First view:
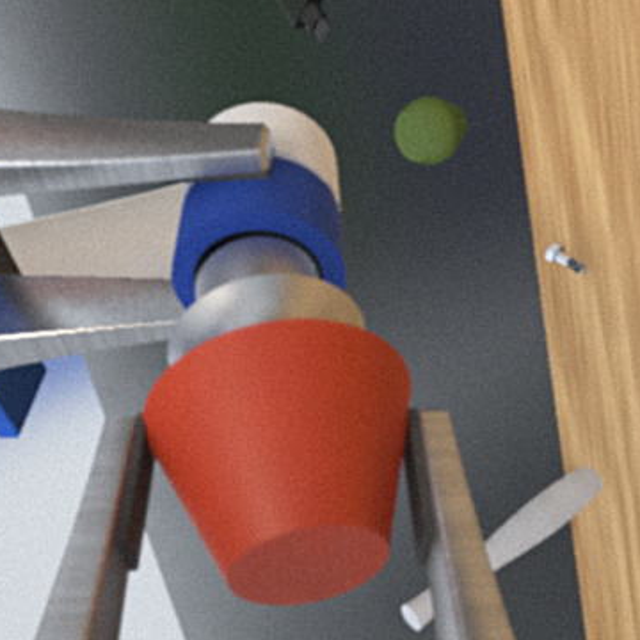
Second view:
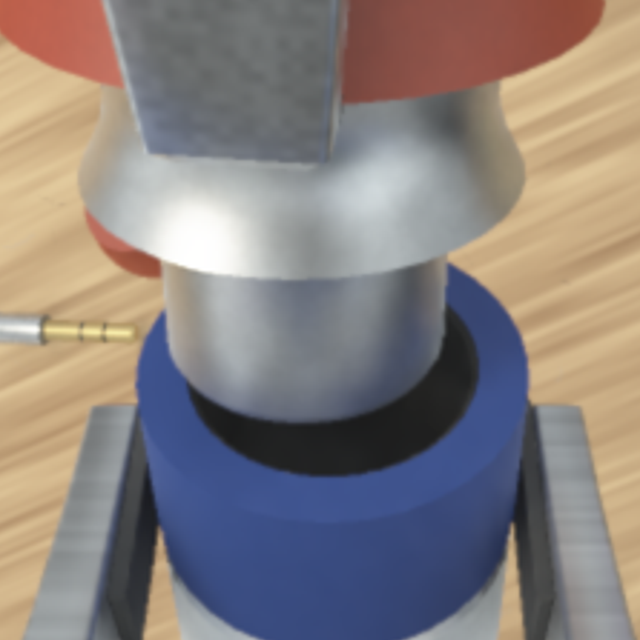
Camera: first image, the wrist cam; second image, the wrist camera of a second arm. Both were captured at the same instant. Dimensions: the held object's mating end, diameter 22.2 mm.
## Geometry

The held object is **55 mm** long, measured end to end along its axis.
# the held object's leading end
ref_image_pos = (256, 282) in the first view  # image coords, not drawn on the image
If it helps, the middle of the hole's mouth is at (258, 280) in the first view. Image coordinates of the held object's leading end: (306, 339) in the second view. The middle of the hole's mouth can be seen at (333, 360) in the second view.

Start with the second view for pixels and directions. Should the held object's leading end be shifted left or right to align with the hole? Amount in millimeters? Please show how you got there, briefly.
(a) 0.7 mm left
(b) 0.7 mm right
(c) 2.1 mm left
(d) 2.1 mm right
Leading end at (306, 339), hole at (333, 360)
Gap along the axis ≈ 2.6 mm
Pushed straight in, it lands at (307, 361)
Its miss has a component of 25.4 px left
Scale that way ≈ 12.05 px/mm
Offset = 25.4 / 12.05 = 2.1 mm
Final answer: d
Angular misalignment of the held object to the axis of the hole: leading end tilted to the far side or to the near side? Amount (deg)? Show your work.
Leading end at (306, 339)
10 mm back along its center line: (304, 234)
If it were straight, that would be at (302, 245)
The difference has a component of 12.7 px to the far side
At about 8.31 px/mm, that's 12.7 / 8.31 = 1.5 mm
Its rear end leans asin(1.5 / 10) = 9° that way, so its leading end points to the near side
Final answer: Near side, 9°
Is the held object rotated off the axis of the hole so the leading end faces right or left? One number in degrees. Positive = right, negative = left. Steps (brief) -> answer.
Leading end at (306, 339)
10 mm back along its center line: (304, 234)
If it were straight, that would be at (302, 245)
The difference has a component of 3.2 px right
At about 13.05 px/mm, that's 3.2 / 13.05 = 0.2 mm
Its rear end leans asin(0.2 / 10) = 1° that way, so its leading end points left
Final answer: -1
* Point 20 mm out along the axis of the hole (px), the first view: (255, 362)
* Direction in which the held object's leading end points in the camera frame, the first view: [-0.18, -0.69, 0.70]
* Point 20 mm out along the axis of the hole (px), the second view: (327, 167)
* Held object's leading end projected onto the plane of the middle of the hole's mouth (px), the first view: (256, 272)
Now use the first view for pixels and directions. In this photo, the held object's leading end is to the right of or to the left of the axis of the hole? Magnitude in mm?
Left, 0.5 mm
